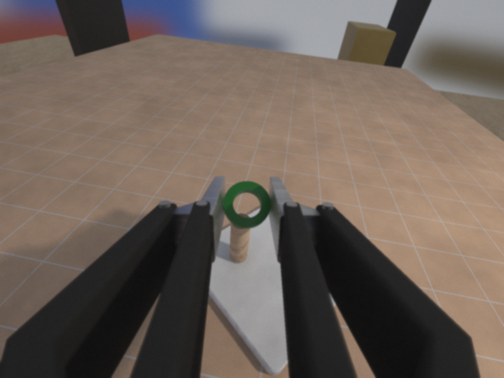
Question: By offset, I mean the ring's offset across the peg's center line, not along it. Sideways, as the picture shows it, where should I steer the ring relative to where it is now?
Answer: Further left
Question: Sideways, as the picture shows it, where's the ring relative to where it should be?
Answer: Too far right
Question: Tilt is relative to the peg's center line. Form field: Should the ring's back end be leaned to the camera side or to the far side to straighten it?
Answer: The back end should be leaned 32° to the far side.
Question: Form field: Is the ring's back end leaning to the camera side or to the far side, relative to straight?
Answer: The back end leans 32° to the camera side.
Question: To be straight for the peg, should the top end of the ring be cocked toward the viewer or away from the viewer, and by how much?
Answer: Away from the viewer, 32°
